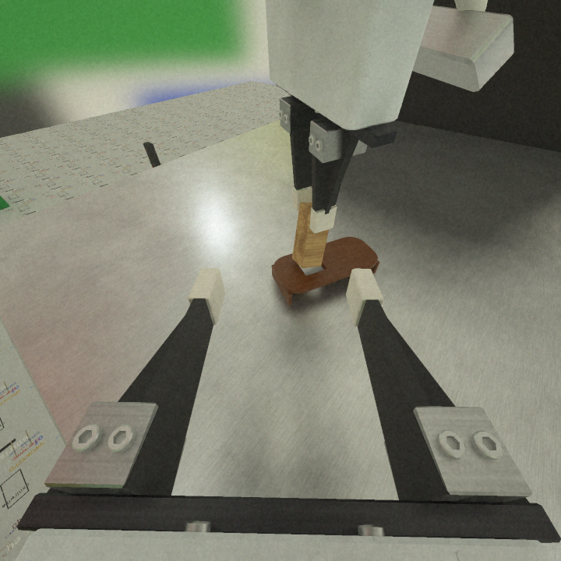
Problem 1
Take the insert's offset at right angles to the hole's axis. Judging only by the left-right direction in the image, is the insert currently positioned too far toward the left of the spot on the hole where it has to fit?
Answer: Yes
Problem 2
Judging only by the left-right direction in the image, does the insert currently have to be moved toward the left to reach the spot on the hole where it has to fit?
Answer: No
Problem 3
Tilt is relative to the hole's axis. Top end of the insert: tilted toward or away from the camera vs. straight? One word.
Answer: away
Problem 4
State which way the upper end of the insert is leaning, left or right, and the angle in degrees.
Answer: Right, 4 degrees
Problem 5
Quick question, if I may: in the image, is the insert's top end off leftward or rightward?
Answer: It is off 4° rightward.
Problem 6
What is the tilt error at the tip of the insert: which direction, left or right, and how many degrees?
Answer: Left, 4°
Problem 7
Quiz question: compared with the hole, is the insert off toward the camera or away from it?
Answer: Toward it
